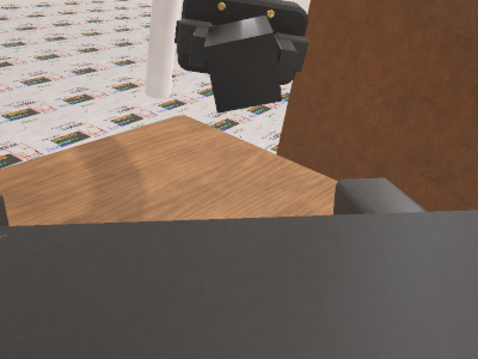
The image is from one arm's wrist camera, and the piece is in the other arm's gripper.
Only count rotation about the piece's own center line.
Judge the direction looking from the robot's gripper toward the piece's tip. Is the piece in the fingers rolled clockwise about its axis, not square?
Yes

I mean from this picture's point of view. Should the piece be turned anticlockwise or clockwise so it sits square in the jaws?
Clockwise

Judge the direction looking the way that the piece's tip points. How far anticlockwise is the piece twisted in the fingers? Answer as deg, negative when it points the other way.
-19.8

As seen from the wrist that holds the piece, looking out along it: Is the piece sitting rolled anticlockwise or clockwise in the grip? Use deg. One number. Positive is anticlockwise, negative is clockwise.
-19.8
